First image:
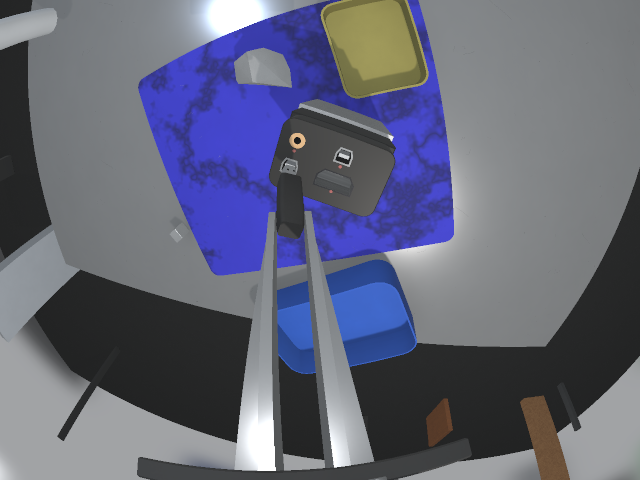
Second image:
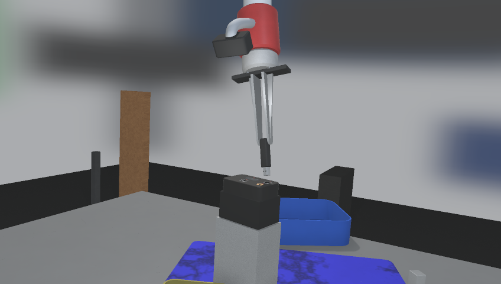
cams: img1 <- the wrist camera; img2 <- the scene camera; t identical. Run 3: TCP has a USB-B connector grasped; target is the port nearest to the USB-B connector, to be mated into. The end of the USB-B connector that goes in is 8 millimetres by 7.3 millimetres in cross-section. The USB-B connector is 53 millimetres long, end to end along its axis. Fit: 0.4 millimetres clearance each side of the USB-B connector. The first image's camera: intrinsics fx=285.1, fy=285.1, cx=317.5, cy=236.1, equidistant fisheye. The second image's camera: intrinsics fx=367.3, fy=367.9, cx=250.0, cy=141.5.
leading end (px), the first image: (289, 170)
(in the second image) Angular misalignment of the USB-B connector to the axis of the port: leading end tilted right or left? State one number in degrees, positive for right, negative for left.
7.1
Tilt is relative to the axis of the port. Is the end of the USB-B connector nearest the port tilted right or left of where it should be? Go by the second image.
right
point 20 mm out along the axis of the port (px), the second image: (268, 168)
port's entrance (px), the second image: (267, 182)
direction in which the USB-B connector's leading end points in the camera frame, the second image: [0.05, 0.98, -0.19]
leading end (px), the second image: (266, 175)
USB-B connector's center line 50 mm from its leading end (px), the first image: (290, 225)
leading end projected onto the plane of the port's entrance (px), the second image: (266, 182)
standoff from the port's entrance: 10.4 mm
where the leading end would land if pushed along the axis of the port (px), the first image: (292, 165)
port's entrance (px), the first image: (289, 166)
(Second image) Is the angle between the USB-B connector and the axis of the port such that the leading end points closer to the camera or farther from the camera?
closer
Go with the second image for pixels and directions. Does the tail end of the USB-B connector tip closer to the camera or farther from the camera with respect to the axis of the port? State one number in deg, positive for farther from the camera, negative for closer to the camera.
17.4
